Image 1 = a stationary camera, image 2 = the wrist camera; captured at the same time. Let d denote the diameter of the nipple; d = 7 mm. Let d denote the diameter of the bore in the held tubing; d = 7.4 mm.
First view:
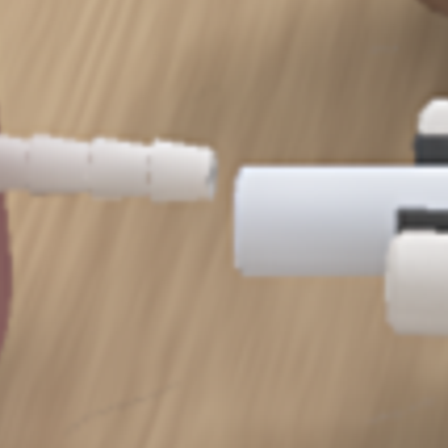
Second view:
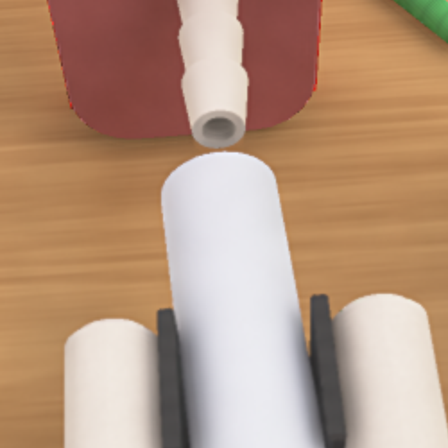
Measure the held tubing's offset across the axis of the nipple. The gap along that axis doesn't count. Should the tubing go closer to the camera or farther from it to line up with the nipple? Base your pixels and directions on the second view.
Closer
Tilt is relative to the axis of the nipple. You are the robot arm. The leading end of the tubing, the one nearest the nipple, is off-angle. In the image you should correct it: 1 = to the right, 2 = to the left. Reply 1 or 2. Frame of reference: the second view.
1
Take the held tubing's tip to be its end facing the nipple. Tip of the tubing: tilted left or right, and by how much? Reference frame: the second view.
Left by 3.2°
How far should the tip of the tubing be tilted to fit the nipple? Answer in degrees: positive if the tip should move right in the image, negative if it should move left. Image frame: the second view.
+3.2°
